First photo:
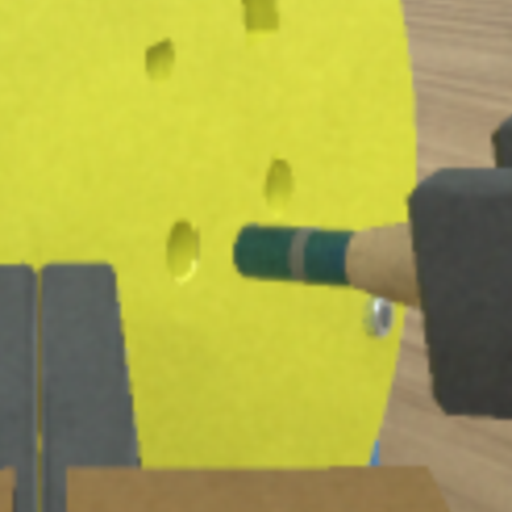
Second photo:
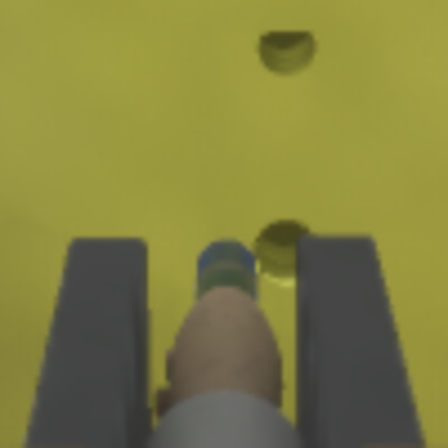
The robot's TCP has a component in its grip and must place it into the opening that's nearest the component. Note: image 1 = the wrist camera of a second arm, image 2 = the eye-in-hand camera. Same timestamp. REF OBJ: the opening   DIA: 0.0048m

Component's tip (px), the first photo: (246, 250)
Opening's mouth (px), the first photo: (183, 250)
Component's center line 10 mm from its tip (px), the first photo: (365, 260)
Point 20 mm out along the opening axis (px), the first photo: (410, 271)
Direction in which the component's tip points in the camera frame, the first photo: [-0.77, -0.07, 0.63]
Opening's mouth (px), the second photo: (286, 252)
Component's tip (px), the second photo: (226, 266)
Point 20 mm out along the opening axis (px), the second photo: (296, 359)
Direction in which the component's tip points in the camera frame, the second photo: [0.05, -0.33, 0.94]
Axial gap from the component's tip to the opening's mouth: 8.8 mm
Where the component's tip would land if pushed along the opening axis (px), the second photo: (225, 223)
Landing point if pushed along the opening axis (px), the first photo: (149, 242)

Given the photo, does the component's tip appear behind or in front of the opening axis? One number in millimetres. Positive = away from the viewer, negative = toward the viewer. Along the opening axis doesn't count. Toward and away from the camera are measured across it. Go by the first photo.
-5.2

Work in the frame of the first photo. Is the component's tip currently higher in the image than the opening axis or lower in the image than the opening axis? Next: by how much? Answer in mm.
0.4 mm higher

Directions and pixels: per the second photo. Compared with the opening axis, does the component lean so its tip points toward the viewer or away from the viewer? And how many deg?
1° away

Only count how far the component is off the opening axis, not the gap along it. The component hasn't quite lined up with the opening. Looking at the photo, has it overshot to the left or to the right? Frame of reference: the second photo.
It has overshot to the left.

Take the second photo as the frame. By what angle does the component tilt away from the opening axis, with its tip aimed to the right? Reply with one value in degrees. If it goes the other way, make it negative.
0

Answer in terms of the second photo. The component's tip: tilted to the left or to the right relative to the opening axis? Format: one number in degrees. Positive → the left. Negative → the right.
0
